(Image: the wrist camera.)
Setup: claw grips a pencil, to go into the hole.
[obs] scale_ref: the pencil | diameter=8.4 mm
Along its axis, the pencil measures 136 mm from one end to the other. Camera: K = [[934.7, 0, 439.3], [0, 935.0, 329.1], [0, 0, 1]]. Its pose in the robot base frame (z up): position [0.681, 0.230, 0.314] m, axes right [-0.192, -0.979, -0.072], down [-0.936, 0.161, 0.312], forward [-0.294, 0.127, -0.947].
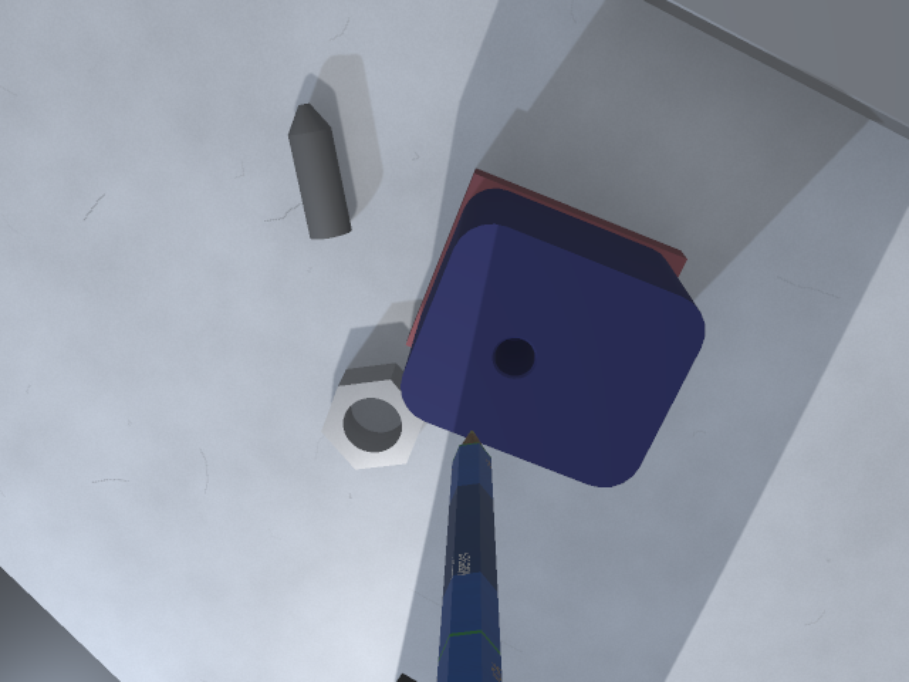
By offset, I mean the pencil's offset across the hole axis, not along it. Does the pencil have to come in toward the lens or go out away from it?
in
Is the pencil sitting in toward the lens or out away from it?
out
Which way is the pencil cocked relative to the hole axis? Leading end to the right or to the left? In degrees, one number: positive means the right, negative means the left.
-2
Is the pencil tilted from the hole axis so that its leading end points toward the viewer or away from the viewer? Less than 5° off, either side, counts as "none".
away
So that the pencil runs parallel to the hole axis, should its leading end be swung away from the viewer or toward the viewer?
toward
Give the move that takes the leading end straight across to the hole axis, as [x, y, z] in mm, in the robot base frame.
[0.3, -10.4, 0.0]
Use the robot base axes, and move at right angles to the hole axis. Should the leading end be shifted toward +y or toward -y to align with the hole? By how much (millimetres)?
-y, 10.4 mm
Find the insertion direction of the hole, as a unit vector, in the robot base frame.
[0.00, 0.00, -1.00]
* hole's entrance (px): (514, 357)
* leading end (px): (471, 432)
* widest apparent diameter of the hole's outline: 40 px
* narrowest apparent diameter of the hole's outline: 38 px
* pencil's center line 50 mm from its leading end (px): (471, 518)
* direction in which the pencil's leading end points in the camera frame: [0.04, -0.20, 0.98]
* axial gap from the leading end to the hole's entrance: 45.5 mm
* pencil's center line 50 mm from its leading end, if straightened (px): (461, 546)
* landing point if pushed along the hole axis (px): (478, 364)
